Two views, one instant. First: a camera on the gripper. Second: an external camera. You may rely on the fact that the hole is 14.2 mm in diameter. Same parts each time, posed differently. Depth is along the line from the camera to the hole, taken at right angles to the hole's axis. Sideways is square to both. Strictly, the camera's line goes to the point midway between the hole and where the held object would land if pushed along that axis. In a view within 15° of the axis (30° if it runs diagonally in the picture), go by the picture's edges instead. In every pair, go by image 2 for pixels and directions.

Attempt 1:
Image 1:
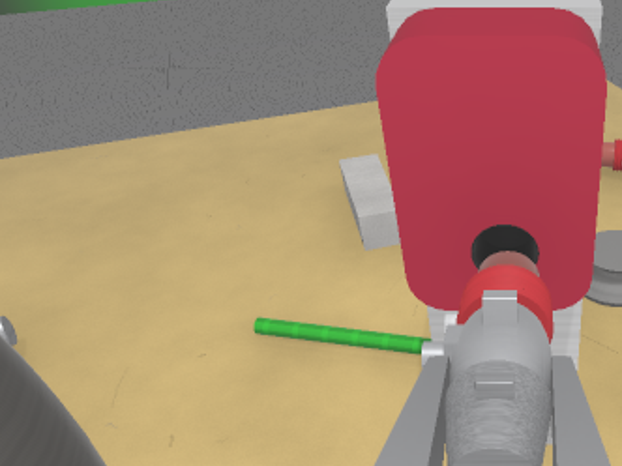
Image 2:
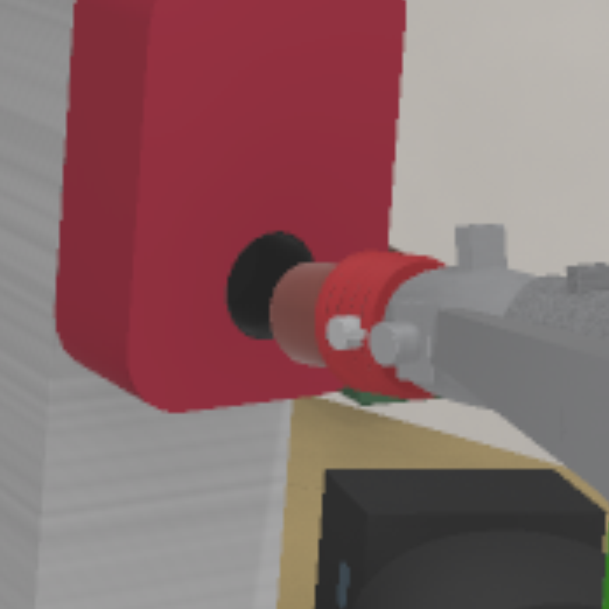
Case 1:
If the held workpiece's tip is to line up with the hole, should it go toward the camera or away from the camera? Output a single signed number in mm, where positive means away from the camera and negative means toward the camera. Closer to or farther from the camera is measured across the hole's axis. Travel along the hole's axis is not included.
-2
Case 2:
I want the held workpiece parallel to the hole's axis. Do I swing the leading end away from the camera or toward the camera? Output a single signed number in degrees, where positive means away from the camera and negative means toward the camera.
-5.0
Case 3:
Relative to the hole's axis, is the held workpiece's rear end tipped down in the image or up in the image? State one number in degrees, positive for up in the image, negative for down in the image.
10.8
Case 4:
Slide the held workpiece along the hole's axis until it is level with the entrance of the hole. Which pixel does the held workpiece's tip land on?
[275, 297]

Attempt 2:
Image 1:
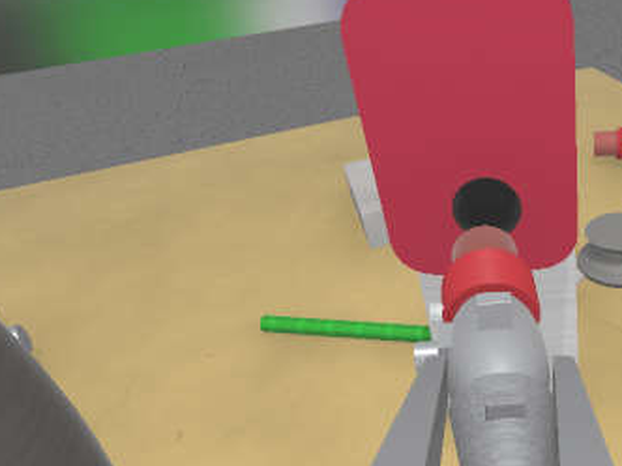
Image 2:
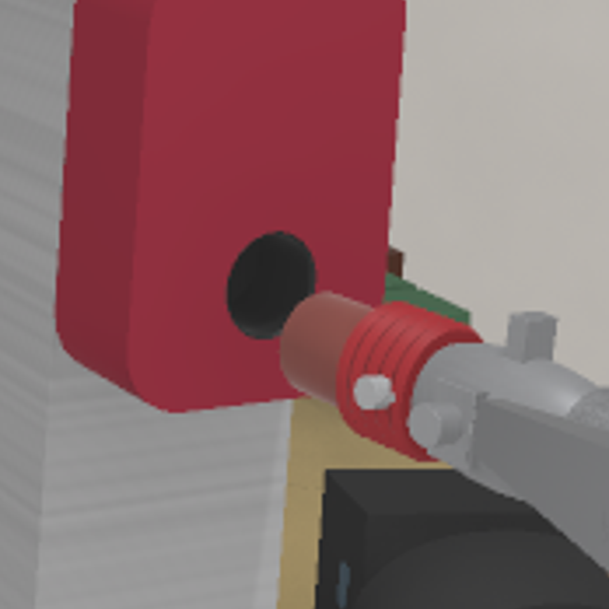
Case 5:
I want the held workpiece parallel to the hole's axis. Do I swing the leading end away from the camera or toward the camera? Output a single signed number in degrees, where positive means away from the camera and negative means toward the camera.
6.2
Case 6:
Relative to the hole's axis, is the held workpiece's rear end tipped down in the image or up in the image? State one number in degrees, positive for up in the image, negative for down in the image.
2.9
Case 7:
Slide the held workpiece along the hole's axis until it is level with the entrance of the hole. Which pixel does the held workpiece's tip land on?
[266, 317]

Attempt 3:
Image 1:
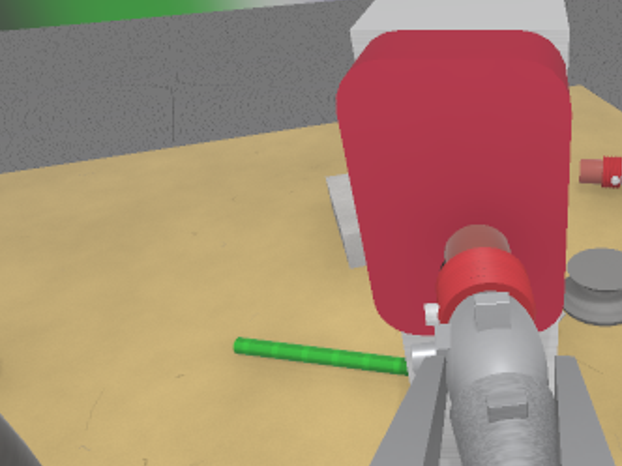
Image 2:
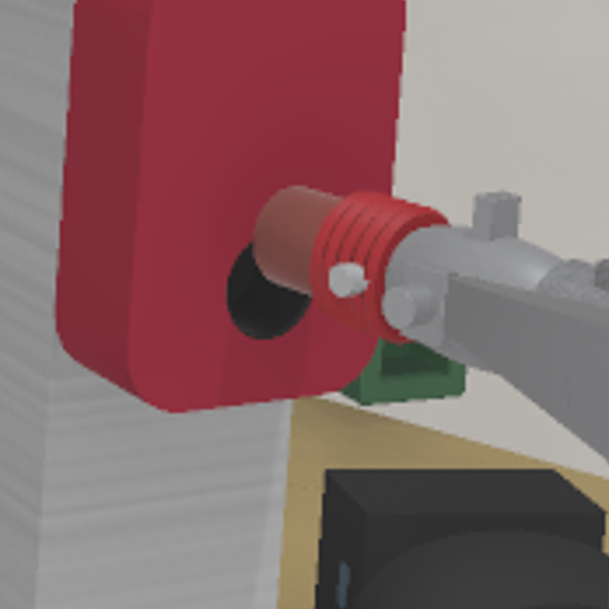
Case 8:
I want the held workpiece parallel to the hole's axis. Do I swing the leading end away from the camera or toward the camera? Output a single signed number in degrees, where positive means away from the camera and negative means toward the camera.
8.0
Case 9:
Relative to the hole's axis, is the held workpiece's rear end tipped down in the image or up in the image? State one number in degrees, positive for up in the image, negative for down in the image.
3.7
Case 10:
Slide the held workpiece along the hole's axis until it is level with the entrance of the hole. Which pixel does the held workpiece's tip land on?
[281, 231]

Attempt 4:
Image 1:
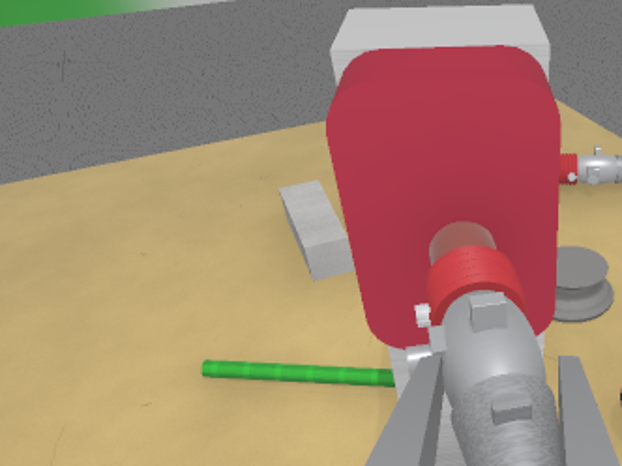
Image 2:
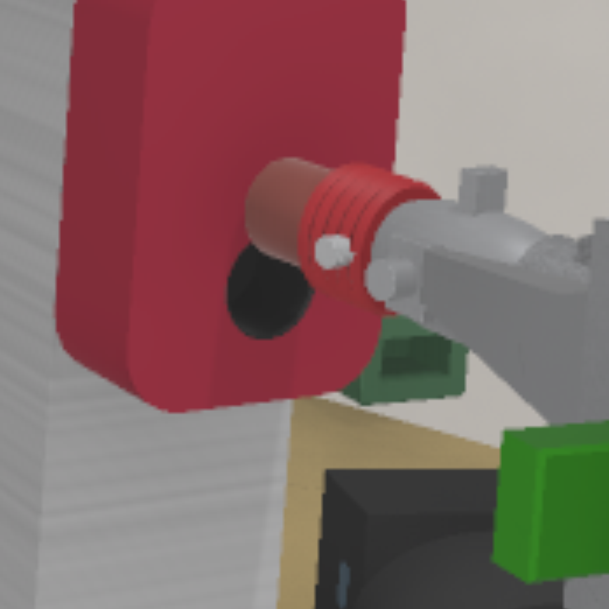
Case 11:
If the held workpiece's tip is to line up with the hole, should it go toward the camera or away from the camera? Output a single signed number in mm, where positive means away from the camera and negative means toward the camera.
5
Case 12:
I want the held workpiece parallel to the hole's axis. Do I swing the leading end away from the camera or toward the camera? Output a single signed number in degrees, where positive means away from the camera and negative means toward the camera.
6.5
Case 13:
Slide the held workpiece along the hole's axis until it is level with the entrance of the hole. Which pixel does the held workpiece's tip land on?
[275, 203]
